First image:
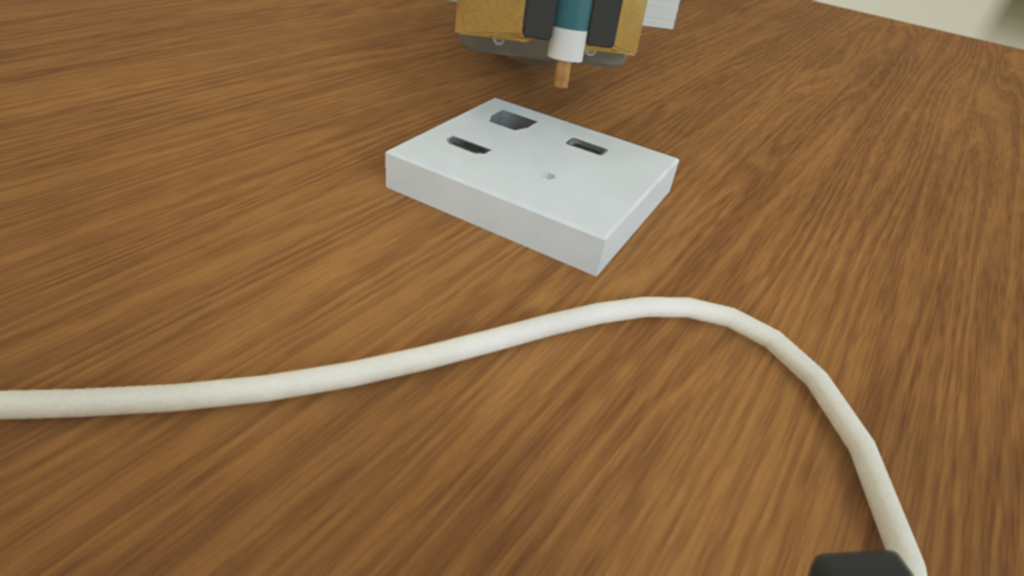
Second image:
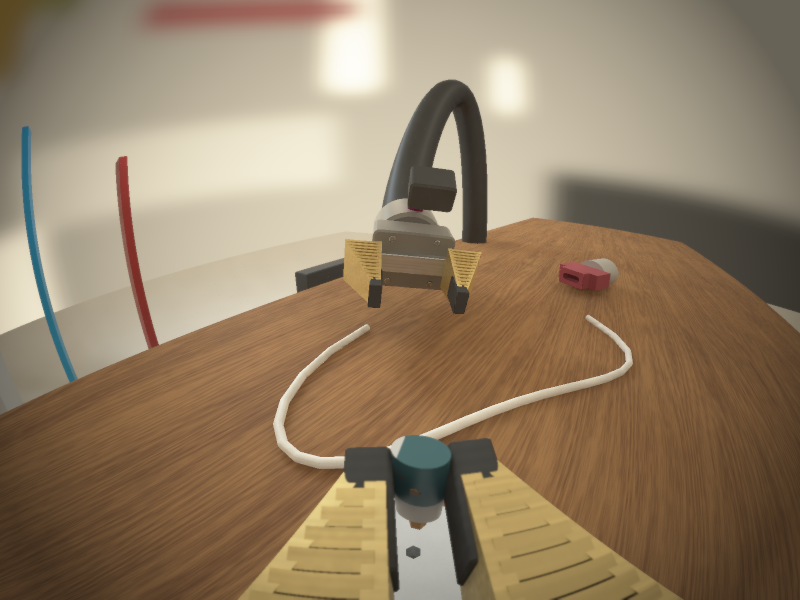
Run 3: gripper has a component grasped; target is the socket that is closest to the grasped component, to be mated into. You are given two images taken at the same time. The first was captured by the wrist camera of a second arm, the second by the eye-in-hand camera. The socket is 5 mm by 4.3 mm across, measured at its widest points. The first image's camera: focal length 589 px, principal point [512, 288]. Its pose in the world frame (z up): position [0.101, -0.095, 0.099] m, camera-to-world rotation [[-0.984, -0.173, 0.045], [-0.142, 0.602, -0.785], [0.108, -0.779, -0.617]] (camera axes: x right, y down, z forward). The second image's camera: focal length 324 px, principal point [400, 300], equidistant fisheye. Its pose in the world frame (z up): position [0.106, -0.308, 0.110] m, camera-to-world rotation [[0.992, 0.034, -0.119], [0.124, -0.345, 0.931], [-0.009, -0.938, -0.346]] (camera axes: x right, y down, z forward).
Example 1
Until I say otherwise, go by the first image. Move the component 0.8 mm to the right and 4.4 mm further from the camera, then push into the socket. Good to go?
No. That move goes the wrong way. Tilt the component's upper end 7° nearer to the camera, pivoting on its tip. Twist it 12° clockwise, as seen from its upper end. Move the component 0.8 mm to the right and 4.4 mm nearer to the camera. Then push it straight in.
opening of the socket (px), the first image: [548, 176]
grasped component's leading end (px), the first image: [560, 86]
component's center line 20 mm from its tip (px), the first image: [572, 12]
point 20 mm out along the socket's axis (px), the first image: [558, 114]
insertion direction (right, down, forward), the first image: [-0.11, 0.78, 0.62]
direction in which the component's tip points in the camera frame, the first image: [-0.12, 0.84, 0.52]
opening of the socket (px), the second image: [413, 552]
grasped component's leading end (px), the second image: [417, 522]
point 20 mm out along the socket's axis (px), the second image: [414, 521]
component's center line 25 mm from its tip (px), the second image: [420, 467]
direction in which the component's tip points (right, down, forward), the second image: [0.02, 0.89, 0.45]
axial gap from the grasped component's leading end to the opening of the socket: 26.8 mm
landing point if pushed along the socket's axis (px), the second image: [414, 564]
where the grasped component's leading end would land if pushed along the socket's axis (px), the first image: [546, 169]
